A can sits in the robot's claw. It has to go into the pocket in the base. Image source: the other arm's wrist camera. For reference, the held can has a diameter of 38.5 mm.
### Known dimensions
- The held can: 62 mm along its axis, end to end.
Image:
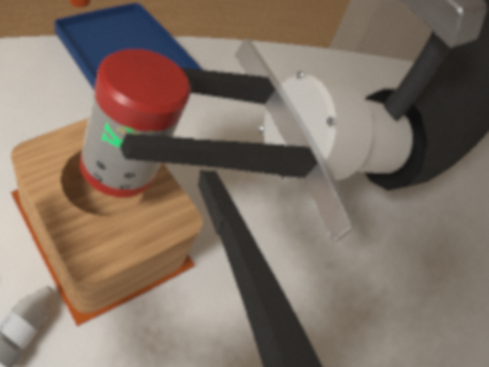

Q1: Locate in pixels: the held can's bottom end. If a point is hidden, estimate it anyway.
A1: [116, 168]

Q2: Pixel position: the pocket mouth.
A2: [103, 178]

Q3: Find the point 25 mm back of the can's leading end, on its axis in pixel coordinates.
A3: [127, 135]

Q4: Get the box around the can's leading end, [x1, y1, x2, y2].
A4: [83, 142, 149, 196]

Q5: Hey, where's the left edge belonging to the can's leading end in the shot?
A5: [83, 162]

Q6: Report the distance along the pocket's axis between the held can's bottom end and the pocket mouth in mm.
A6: 21 mm

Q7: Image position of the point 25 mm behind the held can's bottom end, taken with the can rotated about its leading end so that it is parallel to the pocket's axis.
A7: [120, 136]

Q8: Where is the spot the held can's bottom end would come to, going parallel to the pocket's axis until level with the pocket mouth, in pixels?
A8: [114, 191]

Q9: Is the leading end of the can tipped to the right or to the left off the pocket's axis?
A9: Left

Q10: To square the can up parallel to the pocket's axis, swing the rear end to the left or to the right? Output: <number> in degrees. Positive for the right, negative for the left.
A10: -7

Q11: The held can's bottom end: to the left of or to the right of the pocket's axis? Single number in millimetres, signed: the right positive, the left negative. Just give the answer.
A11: 7

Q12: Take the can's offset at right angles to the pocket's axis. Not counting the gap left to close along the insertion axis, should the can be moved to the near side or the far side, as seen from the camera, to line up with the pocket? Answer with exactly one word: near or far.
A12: far

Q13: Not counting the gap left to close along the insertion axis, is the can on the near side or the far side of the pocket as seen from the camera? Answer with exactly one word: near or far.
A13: near
